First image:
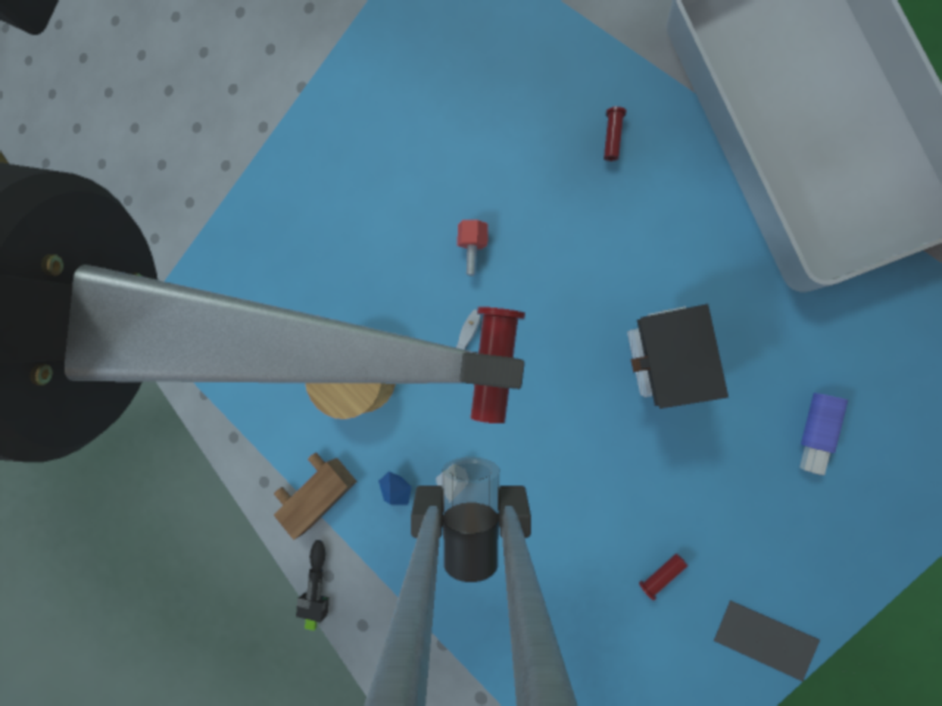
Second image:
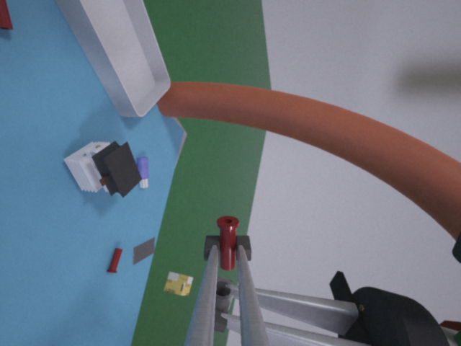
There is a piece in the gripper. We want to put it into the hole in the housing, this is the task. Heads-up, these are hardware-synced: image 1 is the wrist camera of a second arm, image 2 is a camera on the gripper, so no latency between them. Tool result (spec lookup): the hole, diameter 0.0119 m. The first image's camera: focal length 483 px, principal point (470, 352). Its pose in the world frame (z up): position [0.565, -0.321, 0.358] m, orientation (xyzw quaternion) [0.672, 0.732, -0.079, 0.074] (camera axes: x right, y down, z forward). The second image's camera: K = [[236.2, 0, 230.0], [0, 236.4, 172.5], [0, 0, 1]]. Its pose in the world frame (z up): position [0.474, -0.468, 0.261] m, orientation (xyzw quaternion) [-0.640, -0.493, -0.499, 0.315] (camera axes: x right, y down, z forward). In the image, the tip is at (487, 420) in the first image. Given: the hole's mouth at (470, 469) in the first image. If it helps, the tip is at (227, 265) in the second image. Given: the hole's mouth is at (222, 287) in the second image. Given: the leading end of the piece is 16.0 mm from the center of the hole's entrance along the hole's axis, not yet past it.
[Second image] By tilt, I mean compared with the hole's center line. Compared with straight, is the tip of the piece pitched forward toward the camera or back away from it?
The tip is pitched forward toward the camera.
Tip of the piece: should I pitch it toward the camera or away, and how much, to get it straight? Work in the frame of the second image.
Away, 6°
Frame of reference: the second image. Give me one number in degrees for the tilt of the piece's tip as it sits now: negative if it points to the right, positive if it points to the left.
-12°
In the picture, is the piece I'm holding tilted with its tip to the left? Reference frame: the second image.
No
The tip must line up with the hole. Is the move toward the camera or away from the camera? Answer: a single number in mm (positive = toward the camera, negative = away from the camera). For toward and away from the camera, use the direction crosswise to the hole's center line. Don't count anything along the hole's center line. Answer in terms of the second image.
5
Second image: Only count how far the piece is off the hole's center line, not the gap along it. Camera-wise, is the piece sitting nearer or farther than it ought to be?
farther
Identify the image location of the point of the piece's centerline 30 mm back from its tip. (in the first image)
(500, 320)
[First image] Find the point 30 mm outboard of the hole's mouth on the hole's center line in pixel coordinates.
(470, 374)
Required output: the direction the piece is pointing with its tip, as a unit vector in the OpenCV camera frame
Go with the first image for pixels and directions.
[-0.12, 0.99, 0.02]
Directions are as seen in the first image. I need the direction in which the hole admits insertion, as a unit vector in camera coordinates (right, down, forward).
[0.00, 0.97, 0.23]
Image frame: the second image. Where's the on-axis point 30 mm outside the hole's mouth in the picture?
(230, 255)
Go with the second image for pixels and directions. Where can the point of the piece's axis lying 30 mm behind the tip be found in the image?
(227, 225)
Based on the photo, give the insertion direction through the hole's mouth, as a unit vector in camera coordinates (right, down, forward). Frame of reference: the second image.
[-0.20, 0.89, 0.42]
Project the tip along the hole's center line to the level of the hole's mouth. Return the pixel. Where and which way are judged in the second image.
(223, 281)
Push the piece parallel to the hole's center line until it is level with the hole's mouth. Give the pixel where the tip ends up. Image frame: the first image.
(487, 469)
